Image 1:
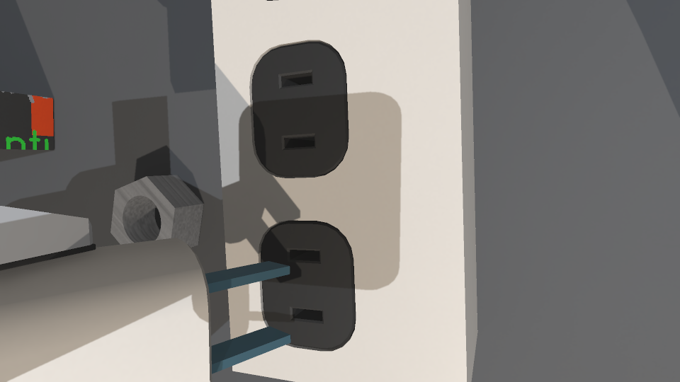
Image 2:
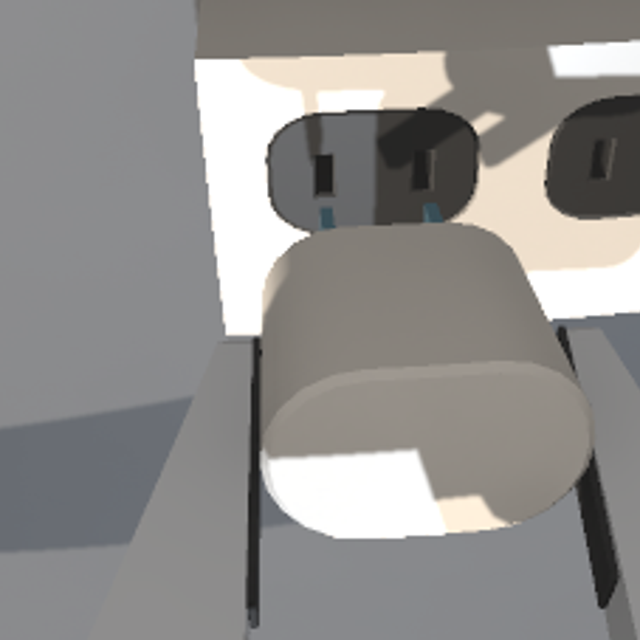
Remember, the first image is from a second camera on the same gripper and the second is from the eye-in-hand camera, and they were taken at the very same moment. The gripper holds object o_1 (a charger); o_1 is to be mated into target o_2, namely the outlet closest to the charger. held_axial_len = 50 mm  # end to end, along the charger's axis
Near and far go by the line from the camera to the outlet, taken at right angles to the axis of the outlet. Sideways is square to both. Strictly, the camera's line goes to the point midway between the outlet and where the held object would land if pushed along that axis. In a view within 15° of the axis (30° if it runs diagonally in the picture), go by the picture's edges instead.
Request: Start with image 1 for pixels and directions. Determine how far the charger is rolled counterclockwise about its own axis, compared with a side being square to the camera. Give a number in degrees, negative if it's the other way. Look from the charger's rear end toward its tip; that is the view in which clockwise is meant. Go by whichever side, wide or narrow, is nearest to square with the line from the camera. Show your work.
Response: Across its tip, its midline runs from (280, 263) to (281, 337)
Square to the camera, that would run from (271, 263) to (290, 338)
So it's rolled about 22° clockwise
Final answer: -22

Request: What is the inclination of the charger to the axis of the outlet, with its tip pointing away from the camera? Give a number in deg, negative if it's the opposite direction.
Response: -18
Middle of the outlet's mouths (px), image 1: (305, 285)
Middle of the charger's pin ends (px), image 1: (280, 300)
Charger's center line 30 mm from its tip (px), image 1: (104, 351)
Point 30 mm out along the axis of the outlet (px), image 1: (211, 345)
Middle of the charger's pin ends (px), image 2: (378, 227)
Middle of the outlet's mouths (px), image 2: (373, 174)
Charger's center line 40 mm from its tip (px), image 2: (418, 399)
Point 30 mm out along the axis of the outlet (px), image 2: (388, 356)
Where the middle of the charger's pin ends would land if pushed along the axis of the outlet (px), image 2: (373, 173)
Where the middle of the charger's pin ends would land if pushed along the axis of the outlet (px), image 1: (304, 285)
